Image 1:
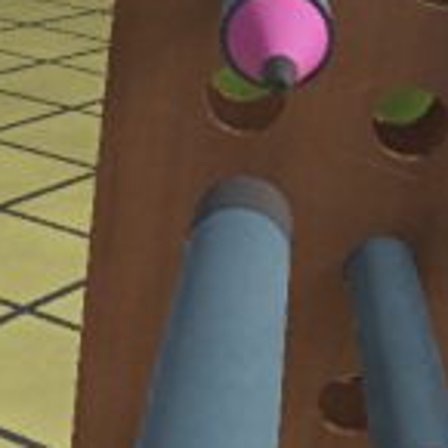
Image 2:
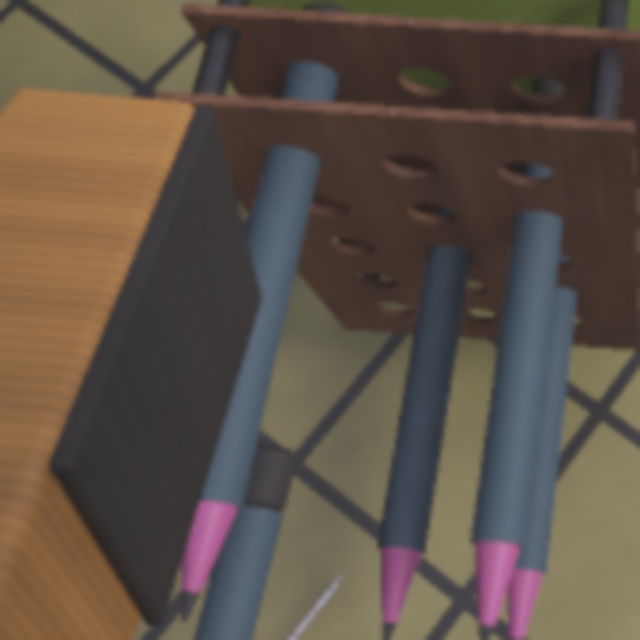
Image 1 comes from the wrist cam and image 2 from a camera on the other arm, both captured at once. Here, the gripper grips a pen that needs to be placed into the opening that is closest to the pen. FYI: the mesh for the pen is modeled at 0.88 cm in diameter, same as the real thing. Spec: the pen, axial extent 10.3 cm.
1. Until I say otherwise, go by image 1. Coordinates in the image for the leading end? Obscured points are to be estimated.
[243, 217]
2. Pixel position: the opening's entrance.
[245, 98]
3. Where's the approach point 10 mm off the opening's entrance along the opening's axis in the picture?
[245, 119]
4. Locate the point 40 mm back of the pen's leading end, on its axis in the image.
[212, 411]
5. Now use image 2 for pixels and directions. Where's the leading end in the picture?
[272, 448]
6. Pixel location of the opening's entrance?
[325, 206]
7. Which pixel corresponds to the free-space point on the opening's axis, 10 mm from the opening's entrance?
[314, 256]
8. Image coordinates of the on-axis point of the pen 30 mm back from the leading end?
[223, 638]
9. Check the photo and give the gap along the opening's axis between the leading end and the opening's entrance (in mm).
44.7 mm
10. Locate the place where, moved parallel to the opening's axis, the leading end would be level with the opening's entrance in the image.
[325, 206]
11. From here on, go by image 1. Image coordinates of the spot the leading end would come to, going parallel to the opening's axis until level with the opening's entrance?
[246, 99]
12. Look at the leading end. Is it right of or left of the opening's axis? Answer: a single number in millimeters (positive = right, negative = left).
0.1
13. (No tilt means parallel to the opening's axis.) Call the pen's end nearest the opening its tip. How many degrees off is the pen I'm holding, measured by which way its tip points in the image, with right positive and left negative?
2°
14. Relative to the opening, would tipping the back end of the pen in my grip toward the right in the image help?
Yes
